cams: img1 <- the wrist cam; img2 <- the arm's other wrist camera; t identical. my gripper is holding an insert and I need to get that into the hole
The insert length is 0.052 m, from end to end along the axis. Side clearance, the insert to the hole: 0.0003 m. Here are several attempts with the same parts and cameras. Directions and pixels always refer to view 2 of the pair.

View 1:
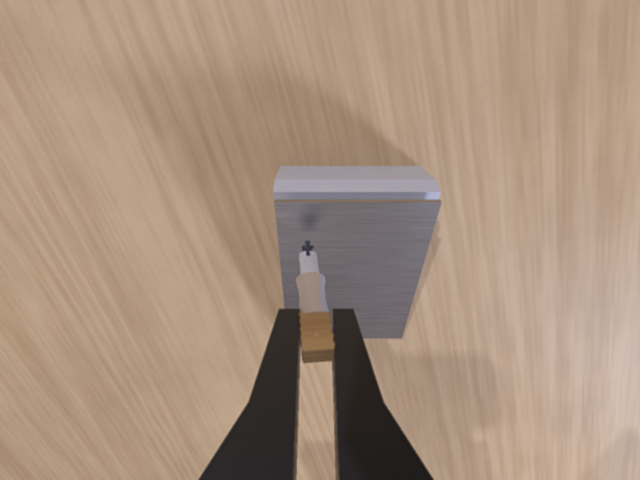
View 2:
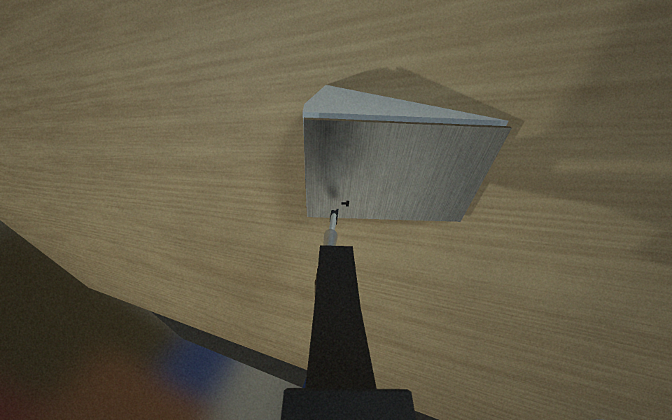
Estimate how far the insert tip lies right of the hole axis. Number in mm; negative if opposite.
-5.9
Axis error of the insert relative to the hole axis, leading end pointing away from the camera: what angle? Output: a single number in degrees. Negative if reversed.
5.3
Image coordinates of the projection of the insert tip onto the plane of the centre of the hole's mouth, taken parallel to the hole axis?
(334, 203)
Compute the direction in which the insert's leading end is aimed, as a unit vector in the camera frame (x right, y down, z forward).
[0.10, -0.63, 0.77]

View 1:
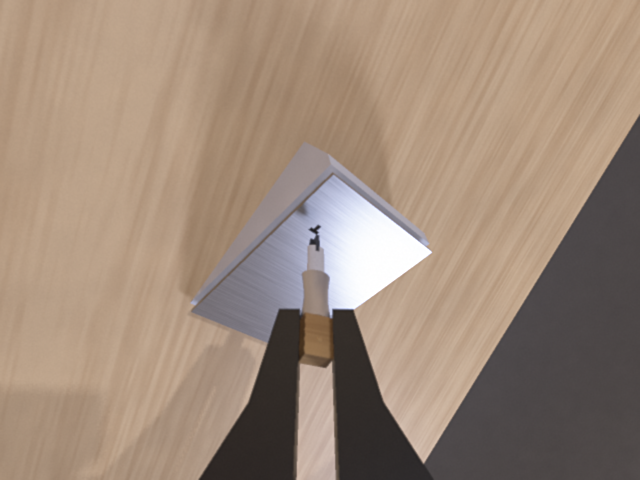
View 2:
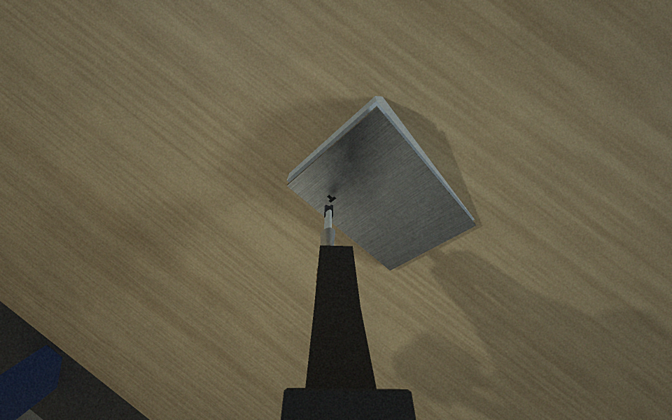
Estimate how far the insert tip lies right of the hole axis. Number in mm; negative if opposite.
-0.9
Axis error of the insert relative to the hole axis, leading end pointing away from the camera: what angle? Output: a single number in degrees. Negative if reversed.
-7.1
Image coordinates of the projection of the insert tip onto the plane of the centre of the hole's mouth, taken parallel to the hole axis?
(329, 199)
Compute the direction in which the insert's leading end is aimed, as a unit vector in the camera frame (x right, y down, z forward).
[0.00, -0.70, 0.71]

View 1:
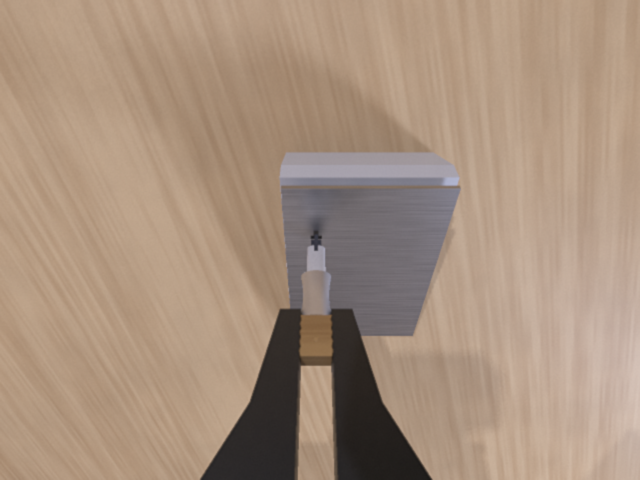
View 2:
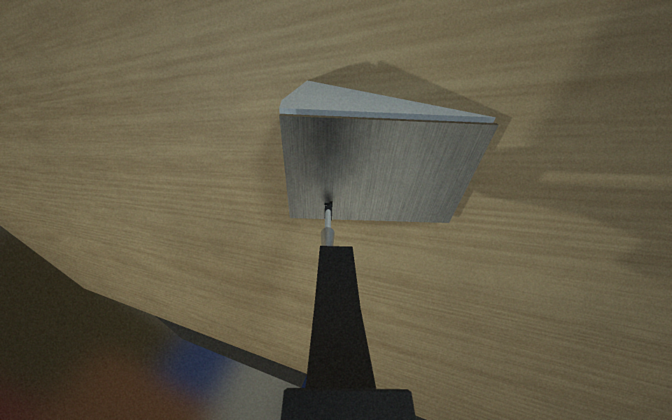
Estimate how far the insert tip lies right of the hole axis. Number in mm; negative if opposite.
0.0
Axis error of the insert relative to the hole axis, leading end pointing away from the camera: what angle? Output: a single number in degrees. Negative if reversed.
0.0
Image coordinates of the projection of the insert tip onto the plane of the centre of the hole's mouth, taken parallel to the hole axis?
(328, 204)
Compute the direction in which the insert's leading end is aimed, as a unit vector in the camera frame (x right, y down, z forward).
[0.00, -0.70, 0.71]

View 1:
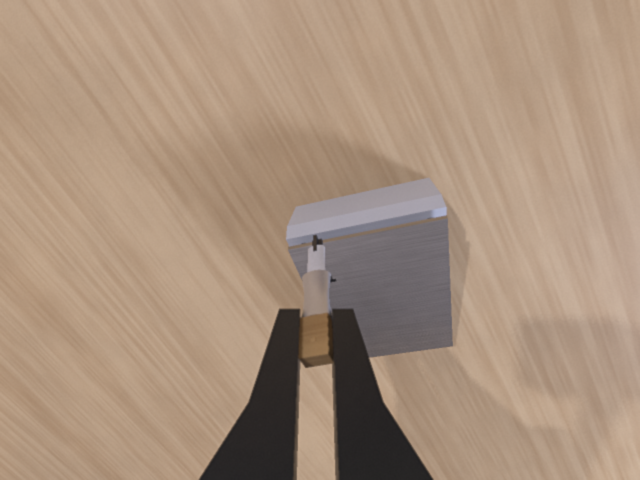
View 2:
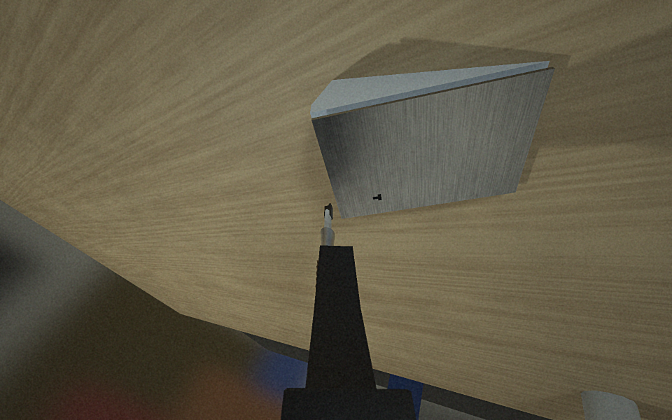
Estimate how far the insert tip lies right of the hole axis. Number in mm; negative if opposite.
-26.6
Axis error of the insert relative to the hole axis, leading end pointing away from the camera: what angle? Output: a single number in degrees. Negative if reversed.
-0.1
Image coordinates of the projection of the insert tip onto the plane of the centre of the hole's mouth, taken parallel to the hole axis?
(328, 204)
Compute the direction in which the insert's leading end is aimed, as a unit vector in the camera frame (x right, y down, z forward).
[0.00, -0.70, 0.71]

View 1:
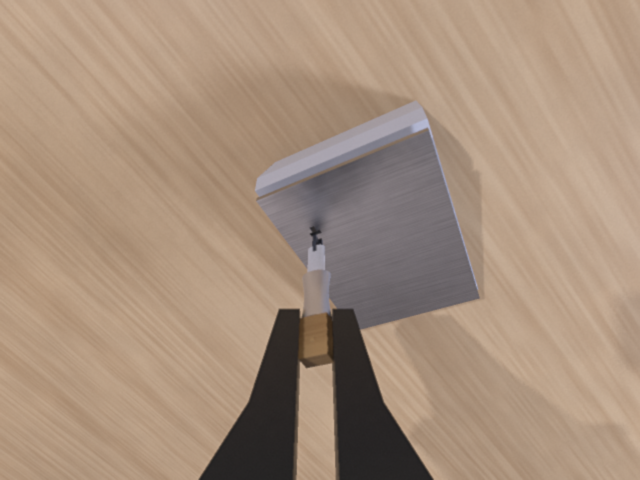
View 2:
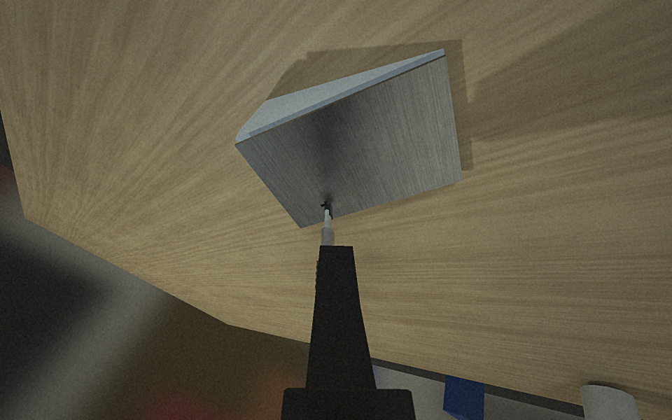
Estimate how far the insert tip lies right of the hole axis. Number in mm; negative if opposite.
2.0
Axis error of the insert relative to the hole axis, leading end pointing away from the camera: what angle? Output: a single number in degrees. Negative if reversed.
0.0
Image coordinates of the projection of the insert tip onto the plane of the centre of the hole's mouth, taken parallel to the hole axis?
(328, 203)
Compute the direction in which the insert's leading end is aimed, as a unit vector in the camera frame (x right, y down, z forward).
[0.00, -0.70, 0.71]

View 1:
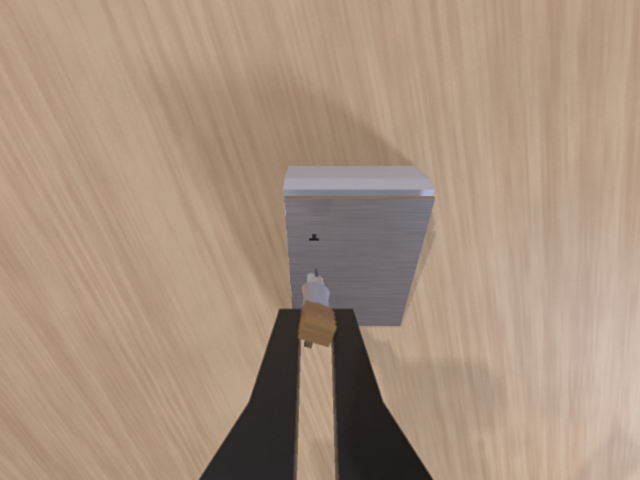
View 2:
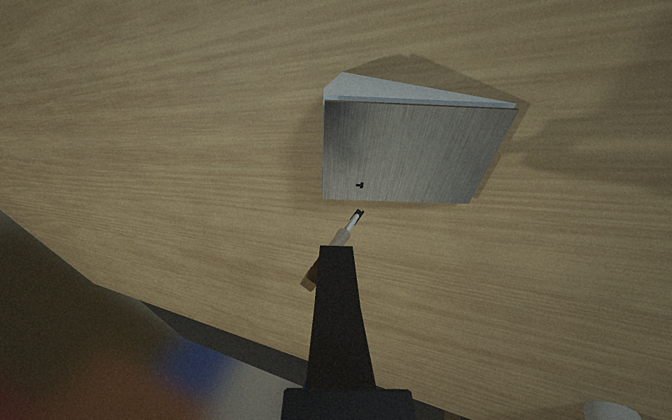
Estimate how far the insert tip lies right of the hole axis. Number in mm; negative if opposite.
-1.1
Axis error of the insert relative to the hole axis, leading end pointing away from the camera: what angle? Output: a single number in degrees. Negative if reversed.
6.8
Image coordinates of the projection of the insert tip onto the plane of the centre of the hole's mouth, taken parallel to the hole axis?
(357, 184)
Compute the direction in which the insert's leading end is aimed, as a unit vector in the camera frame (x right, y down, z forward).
[0.49, -0.59, 0.65]
